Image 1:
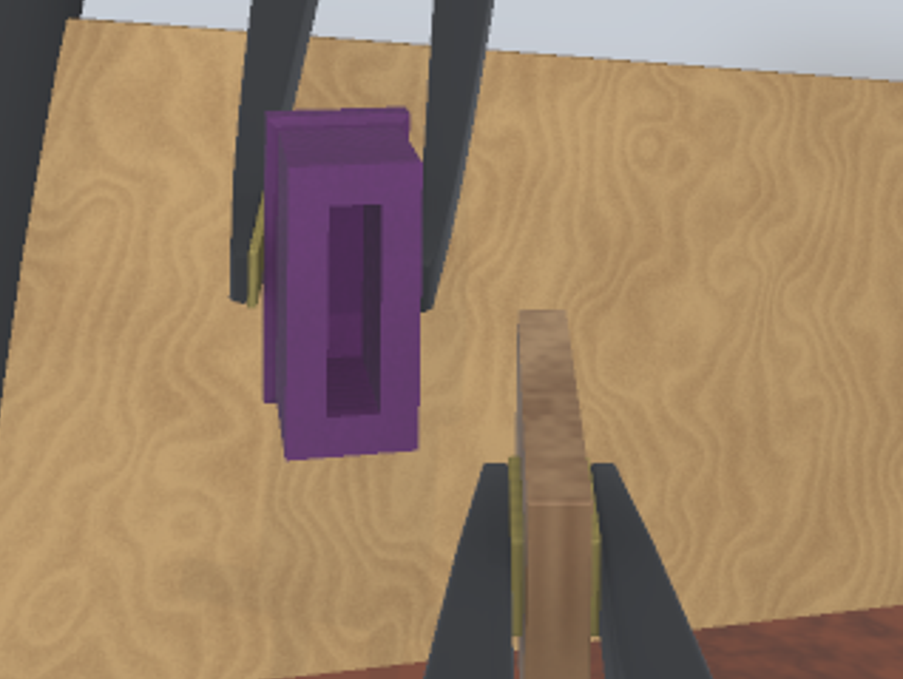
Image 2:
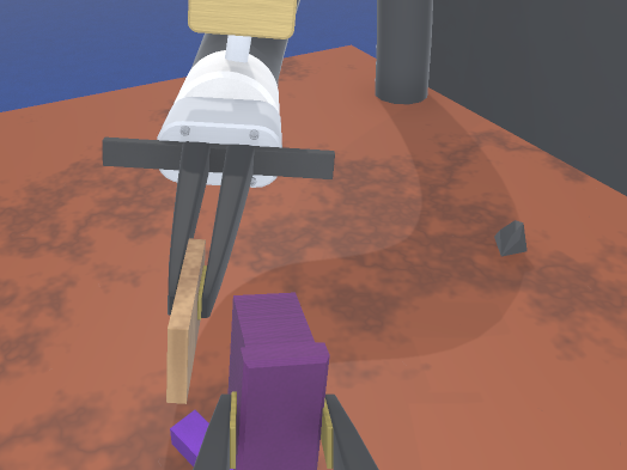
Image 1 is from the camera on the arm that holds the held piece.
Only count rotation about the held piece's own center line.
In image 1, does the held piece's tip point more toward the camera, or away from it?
Away

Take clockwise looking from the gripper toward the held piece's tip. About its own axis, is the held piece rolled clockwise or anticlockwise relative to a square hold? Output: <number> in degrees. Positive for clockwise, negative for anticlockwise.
0
